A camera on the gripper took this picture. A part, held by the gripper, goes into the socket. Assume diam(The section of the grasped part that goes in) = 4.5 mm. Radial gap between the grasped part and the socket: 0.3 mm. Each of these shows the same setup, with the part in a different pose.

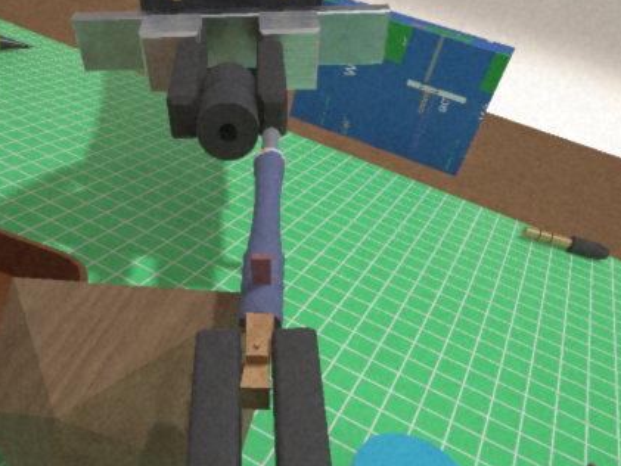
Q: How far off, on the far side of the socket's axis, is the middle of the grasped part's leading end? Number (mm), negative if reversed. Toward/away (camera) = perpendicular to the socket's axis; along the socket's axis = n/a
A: 0
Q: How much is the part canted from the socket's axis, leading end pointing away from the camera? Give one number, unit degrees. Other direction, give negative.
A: -3

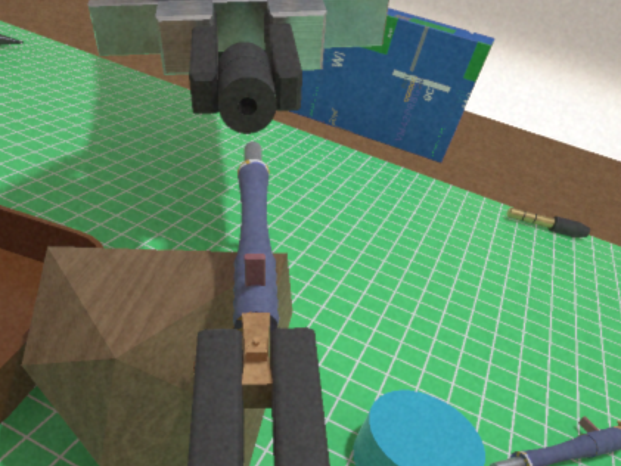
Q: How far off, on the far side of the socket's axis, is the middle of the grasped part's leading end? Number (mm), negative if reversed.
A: 3

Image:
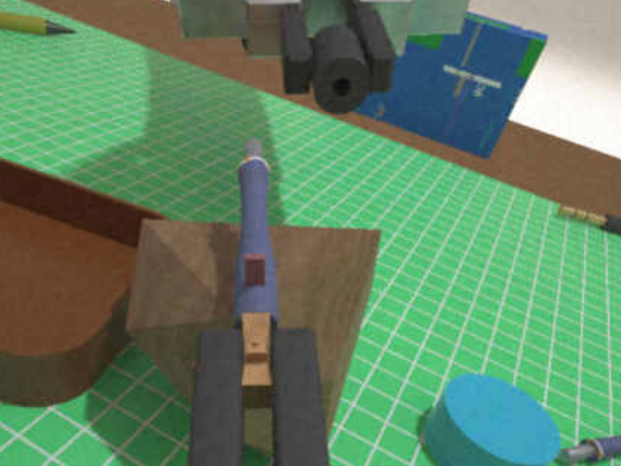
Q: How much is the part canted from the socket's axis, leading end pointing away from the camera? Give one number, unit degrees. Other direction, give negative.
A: -1

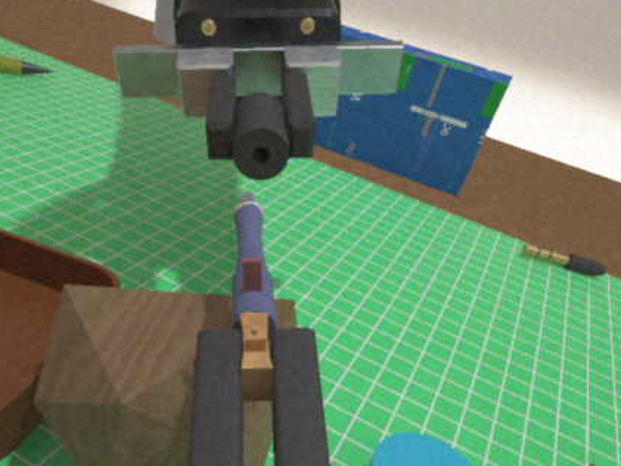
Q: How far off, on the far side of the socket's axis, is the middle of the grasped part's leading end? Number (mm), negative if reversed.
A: 6
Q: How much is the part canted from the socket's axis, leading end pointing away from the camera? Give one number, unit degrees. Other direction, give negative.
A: 11

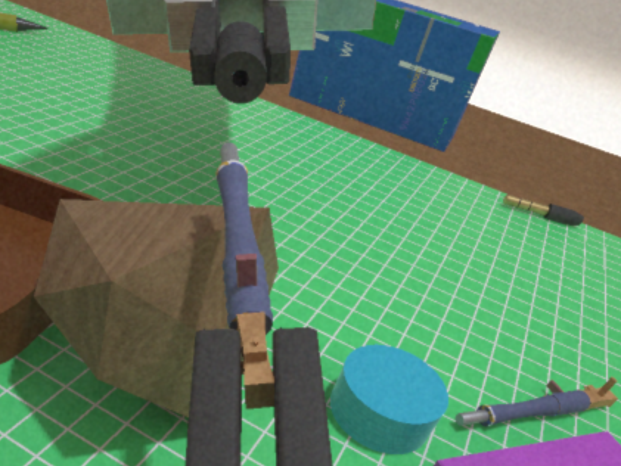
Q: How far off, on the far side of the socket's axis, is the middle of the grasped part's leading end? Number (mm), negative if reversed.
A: 0
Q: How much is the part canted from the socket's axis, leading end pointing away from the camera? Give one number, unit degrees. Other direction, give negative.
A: 1

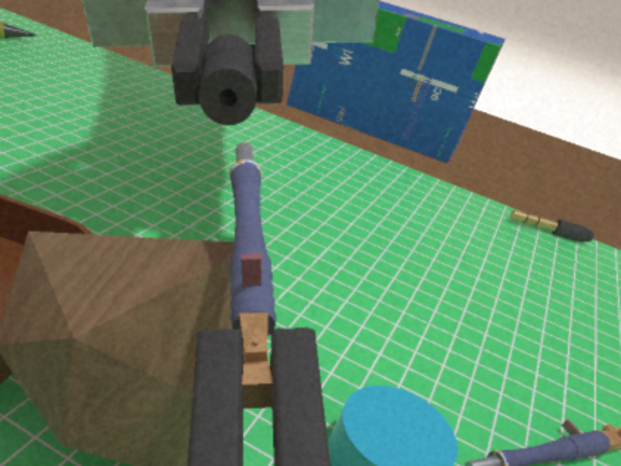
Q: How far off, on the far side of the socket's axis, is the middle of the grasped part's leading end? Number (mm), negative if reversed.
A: 4
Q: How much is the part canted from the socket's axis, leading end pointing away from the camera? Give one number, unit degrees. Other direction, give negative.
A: 0

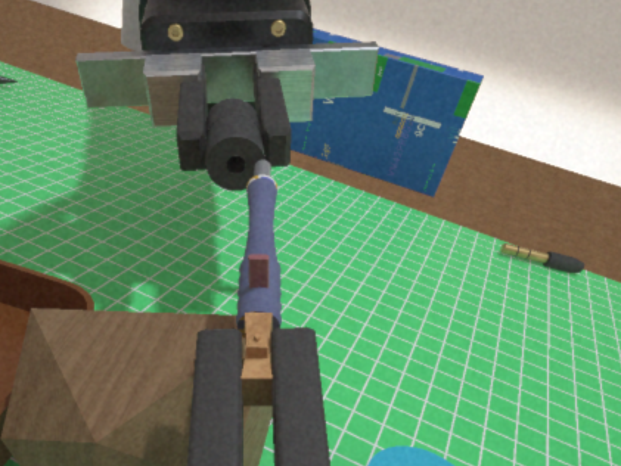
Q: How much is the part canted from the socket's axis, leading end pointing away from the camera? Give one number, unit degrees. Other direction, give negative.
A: 3
